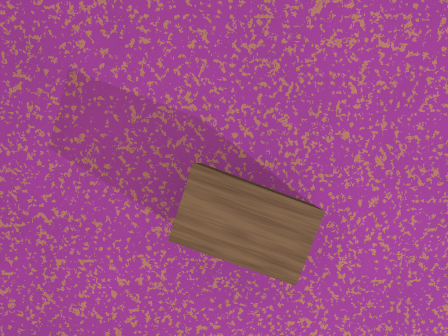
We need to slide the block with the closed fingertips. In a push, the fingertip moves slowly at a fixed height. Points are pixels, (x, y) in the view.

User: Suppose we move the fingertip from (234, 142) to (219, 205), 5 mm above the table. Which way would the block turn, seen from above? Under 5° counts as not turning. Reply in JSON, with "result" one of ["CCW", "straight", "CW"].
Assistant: {"result": "CCW"}
